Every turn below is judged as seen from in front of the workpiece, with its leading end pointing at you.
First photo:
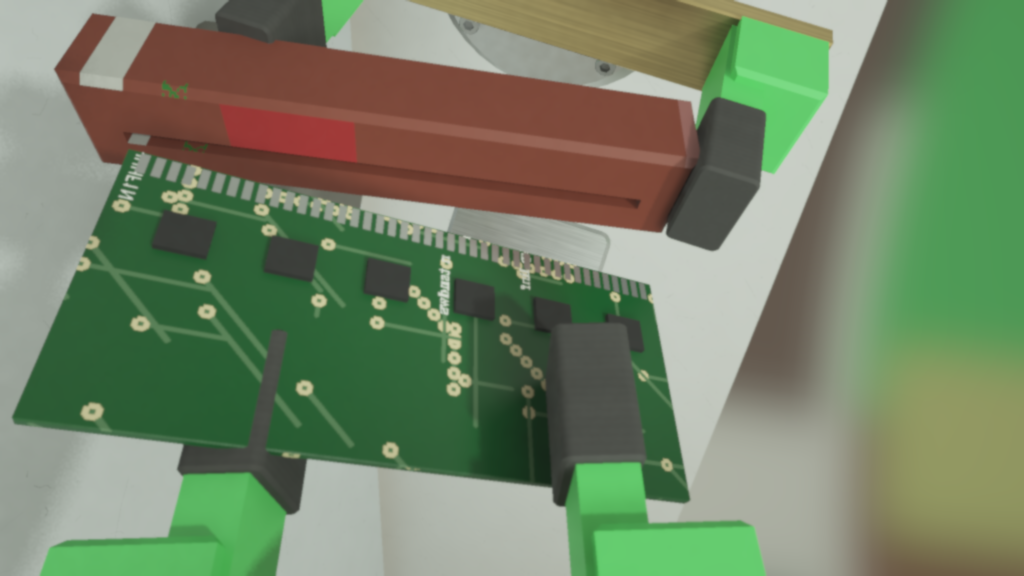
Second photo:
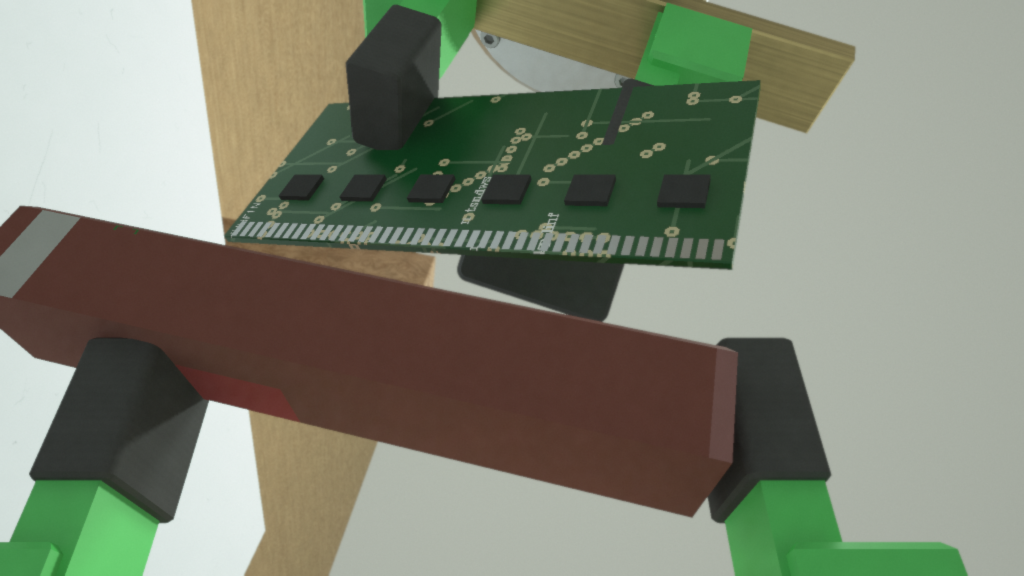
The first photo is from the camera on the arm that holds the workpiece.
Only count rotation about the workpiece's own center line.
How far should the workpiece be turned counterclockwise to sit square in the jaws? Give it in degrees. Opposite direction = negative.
-23.8
